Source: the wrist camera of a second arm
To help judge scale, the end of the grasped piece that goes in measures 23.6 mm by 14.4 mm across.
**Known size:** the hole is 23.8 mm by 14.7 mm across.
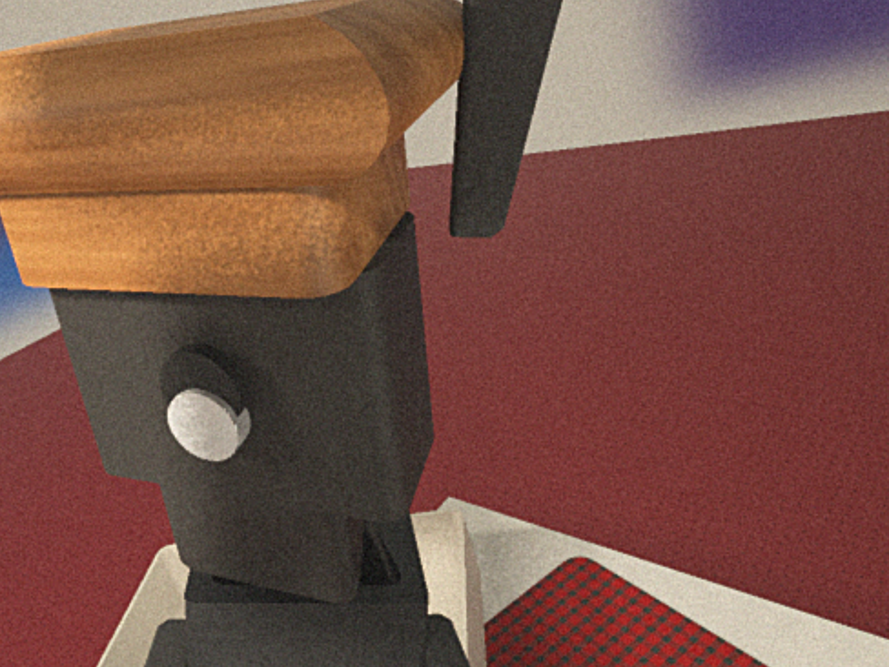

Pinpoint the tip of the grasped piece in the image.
[284, 543]

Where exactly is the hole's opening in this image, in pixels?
[306, 545]

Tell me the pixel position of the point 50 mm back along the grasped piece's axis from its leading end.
[207, 161]

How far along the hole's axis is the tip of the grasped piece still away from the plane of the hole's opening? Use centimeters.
0.3 cm

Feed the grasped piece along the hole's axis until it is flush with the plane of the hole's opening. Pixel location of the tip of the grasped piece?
[284, 565]

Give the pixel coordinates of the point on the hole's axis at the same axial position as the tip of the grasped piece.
[306, 524]

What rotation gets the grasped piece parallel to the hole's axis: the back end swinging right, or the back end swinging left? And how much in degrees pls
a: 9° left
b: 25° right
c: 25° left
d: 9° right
d

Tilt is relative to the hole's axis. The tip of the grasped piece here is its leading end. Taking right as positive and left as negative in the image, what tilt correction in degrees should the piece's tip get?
-9°

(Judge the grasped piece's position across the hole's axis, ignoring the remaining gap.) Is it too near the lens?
Yes

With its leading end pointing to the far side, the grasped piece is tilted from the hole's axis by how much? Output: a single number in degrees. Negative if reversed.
+5

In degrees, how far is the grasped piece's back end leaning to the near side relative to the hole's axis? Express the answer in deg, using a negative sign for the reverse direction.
+5

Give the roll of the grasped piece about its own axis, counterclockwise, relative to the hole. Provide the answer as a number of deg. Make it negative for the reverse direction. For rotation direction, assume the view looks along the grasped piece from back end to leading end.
-22
